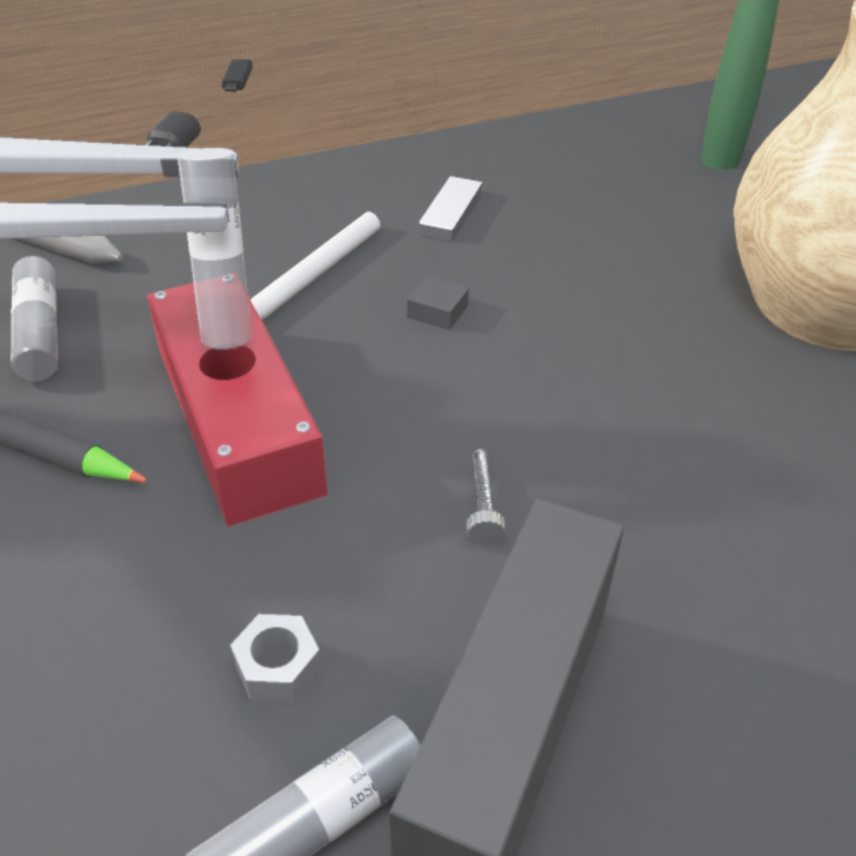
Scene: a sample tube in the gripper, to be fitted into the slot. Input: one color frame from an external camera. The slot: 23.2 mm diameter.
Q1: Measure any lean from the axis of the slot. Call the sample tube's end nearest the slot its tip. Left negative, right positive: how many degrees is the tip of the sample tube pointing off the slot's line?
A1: -3.5°
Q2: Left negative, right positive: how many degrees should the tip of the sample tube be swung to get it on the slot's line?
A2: 3.5°
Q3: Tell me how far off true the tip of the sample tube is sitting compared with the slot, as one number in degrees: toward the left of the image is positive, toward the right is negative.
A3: 3.5°
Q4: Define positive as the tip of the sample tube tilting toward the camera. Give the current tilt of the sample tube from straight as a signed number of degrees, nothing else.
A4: 16.5
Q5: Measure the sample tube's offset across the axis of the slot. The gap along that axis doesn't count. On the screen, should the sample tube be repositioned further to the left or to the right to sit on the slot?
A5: It should be repositioned further to the left.
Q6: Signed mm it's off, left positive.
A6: -1 mm
